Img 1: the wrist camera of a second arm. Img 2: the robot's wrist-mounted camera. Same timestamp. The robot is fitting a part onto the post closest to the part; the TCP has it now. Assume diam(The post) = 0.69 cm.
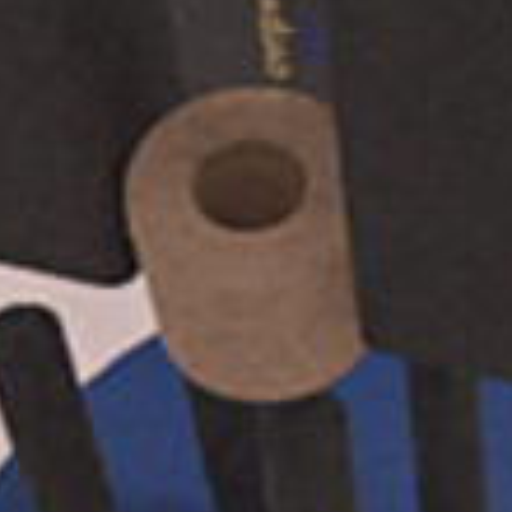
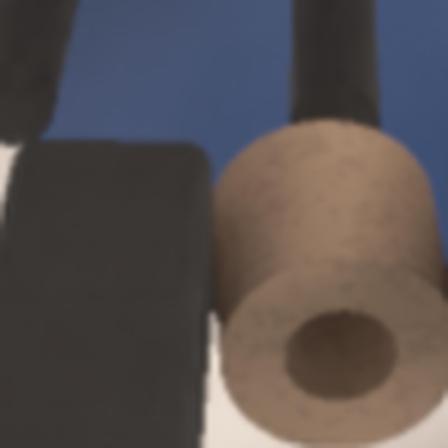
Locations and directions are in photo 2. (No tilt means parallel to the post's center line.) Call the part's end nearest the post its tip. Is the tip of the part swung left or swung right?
It's swung left.
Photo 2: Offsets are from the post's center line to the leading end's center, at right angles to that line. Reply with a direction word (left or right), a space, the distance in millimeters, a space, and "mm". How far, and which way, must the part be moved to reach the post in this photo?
right 1.1 mm
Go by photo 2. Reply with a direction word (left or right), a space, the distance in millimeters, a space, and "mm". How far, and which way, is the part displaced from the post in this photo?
left 1.1 mm
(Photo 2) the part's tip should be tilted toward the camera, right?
no
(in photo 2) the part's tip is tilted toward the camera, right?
yes
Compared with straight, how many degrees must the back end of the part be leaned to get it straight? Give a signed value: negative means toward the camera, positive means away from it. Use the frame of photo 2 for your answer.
-9°
